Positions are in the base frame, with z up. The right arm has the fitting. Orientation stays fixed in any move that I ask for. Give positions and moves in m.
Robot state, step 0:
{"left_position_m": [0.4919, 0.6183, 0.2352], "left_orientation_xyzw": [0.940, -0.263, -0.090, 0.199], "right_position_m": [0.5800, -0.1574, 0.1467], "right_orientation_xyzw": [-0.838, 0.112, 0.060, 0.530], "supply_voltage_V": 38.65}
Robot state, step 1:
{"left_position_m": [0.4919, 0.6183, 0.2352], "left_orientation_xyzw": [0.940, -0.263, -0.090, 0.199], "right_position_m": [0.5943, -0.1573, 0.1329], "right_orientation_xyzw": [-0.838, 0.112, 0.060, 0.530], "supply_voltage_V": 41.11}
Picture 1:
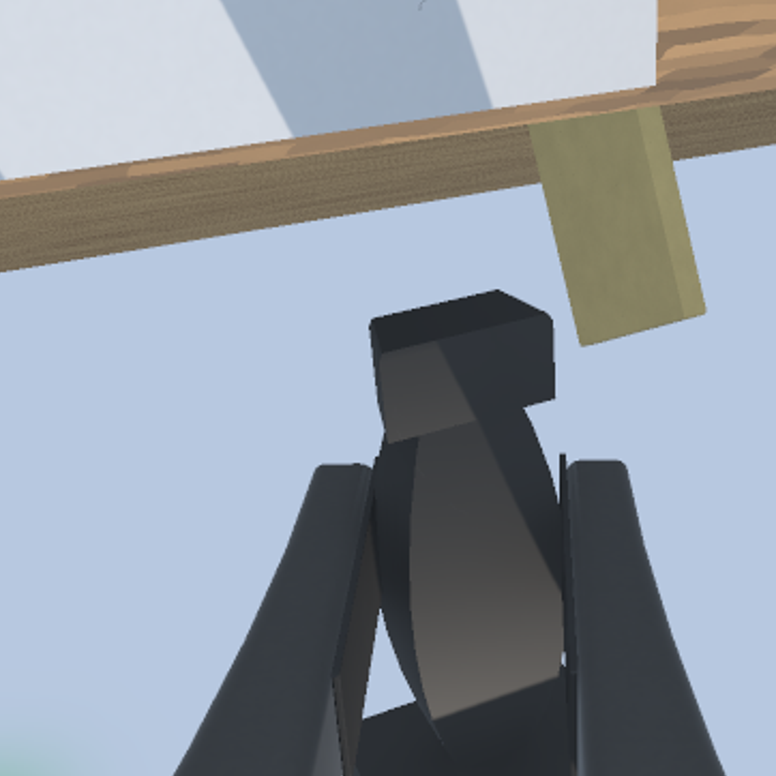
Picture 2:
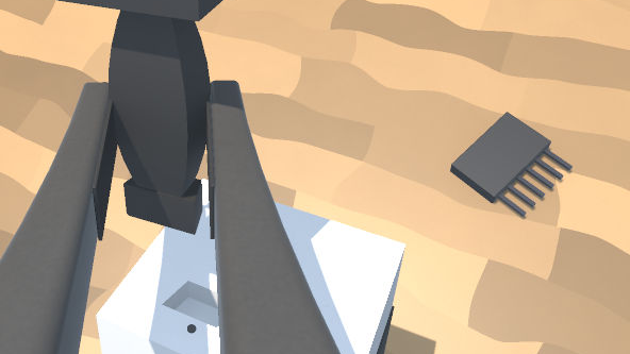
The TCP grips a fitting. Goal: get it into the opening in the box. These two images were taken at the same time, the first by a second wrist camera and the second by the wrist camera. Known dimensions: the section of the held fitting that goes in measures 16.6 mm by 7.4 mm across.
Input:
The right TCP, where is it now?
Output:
[0.5943, -0.1573, 0.1329]

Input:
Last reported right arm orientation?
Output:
[-0.838, 0.112, 0.060, 0.530]
